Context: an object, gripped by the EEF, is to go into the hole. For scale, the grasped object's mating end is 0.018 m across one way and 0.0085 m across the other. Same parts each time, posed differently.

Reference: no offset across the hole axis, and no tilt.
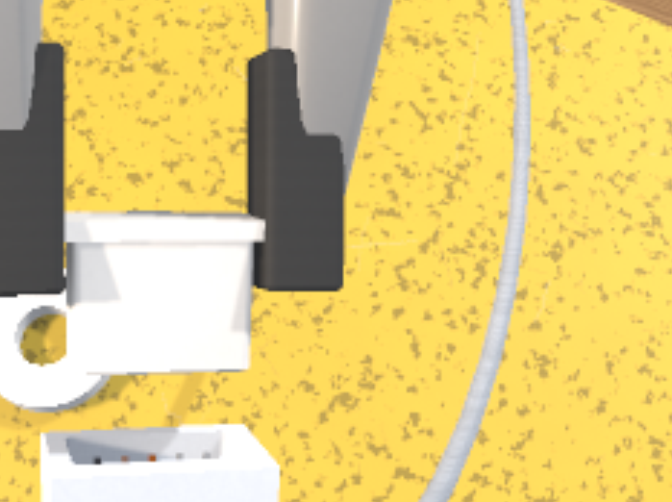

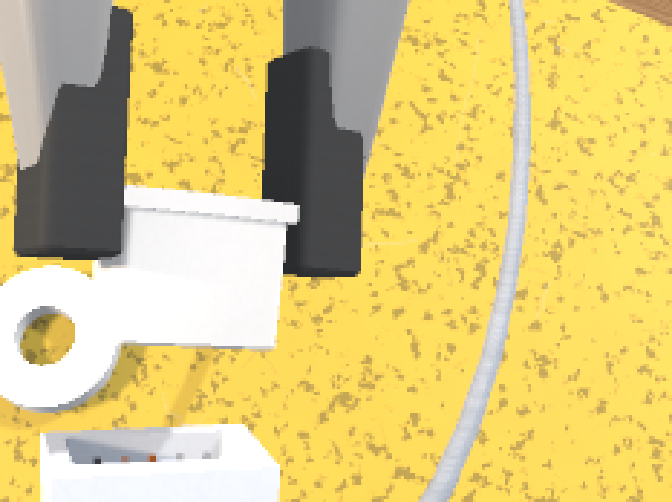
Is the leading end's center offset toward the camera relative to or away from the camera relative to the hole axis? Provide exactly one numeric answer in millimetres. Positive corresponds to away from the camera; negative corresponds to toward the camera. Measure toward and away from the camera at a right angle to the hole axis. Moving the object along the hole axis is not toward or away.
0.6
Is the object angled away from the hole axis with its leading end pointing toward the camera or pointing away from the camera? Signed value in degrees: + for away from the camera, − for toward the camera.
-7
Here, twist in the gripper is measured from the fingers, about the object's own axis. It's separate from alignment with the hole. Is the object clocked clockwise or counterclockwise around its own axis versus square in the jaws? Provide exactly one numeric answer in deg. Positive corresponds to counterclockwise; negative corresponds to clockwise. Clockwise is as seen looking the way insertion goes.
-3
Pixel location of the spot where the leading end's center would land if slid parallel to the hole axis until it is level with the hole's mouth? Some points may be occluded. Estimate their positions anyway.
(179,445)
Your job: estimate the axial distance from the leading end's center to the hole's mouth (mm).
11.2 mm

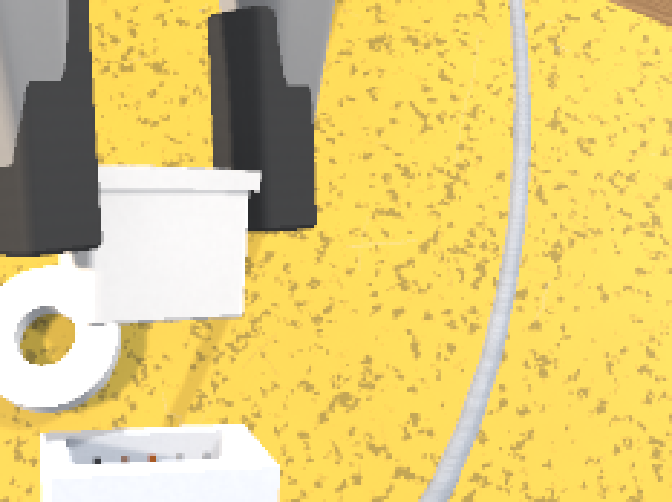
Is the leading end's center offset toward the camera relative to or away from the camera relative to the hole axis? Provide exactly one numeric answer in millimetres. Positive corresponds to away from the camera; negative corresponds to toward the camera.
2.0
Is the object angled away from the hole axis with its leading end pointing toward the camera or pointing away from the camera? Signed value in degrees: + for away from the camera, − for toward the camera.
-2
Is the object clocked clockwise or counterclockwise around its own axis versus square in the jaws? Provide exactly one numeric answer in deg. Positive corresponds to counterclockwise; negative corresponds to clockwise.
-10
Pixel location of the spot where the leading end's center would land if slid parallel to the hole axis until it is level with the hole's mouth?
(149,440)
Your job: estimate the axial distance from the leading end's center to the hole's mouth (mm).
13.8 mm

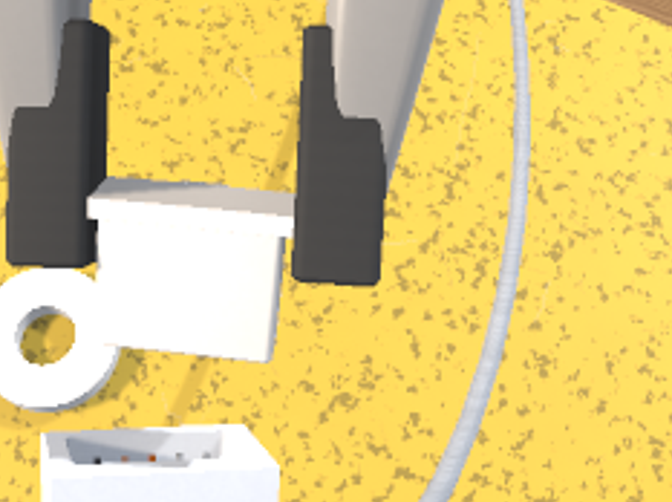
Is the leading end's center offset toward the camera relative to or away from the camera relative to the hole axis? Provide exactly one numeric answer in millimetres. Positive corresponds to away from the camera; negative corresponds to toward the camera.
0.4
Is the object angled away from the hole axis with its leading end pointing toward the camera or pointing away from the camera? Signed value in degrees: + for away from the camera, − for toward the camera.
11
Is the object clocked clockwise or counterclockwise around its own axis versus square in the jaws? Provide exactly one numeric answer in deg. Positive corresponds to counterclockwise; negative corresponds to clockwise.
1
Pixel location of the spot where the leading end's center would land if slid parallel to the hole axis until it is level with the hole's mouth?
(185,445)
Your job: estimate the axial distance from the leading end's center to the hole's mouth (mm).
11.7 mm

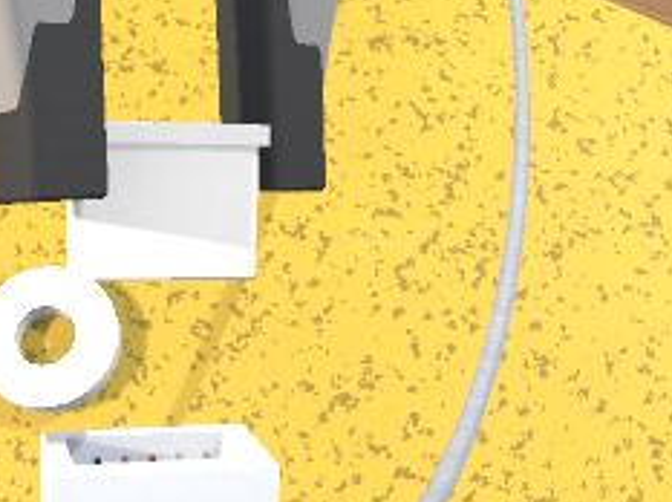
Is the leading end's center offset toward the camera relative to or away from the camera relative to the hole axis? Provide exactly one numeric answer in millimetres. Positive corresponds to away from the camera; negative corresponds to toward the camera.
0.0
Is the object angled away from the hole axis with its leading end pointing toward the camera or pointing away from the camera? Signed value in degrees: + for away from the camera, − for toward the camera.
0
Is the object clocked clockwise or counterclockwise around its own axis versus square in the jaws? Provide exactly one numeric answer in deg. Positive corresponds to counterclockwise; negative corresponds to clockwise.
-26
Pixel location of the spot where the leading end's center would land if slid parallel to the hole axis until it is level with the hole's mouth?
(156,446)
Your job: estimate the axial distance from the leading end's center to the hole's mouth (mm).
18.5 mm

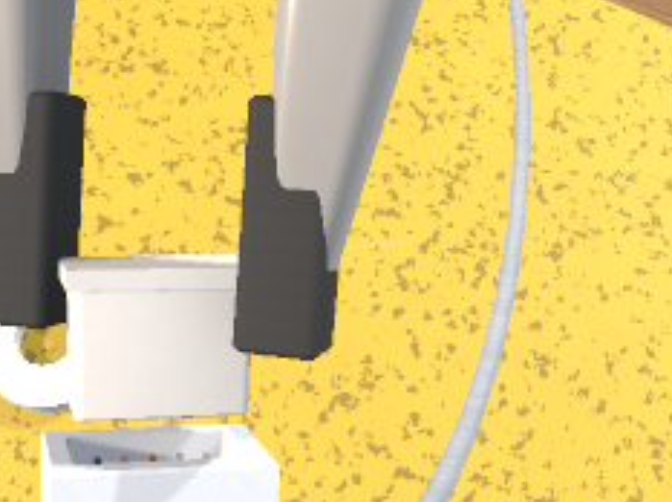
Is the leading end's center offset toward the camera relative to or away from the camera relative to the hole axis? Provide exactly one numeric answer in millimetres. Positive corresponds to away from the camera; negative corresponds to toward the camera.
0.0
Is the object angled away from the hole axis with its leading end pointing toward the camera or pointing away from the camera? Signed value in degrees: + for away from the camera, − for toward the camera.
0
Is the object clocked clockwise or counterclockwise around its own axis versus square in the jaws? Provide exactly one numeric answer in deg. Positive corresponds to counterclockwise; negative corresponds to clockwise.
31
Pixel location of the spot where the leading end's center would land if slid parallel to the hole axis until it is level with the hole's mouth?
(155,446)
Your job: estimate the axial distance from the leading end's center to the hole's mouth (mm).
4.3 mm

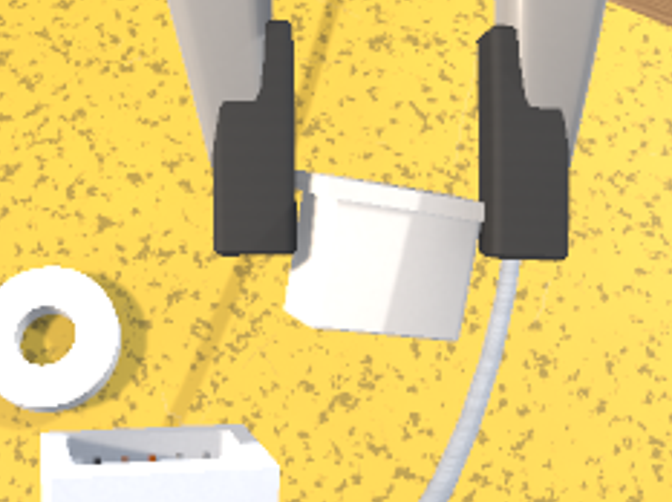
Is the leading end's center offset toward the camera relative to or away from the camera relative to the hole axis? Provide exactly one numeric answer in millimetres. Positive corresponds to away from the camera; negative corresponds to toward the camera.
6.3
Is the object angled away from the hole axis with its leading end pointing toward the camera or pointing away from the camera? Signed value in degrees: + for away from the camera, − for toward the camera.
-1
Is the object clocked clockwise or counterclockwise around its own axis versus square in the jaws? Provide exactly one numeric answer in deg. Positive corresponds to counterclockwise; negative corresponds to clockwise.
21
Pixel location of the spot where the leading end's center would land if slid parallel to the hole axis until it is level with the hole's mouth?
(363,438)
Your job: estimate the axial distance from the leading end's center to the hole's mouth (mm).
12.8 mm

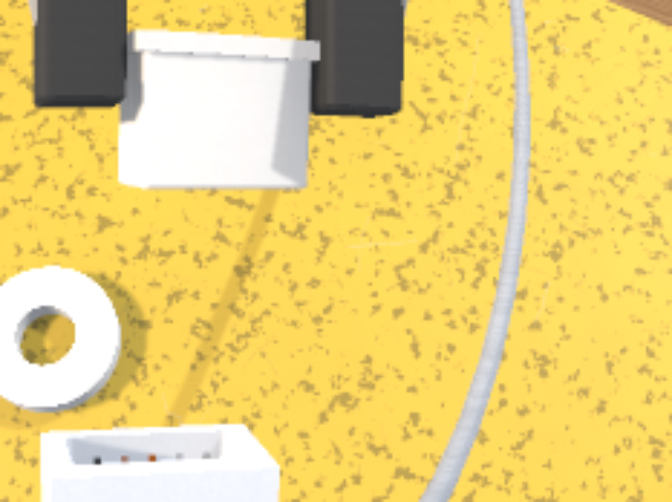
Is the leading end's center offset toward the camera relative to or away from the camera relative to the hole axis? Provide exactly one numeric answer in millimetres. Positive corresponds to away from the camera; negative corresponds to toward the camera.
3.1
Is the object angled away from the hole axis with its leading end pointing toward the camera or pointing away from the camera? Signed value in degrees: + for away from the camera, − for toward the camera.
0
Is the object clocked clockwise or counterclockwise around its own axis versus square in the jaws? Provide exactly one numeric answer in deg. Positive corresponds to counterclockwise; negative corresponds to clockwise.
10
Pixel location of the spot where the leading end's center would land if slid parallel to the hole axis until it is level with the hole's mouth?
(205,438)
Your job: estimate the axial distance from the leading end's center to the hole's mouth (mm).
27.4 mm
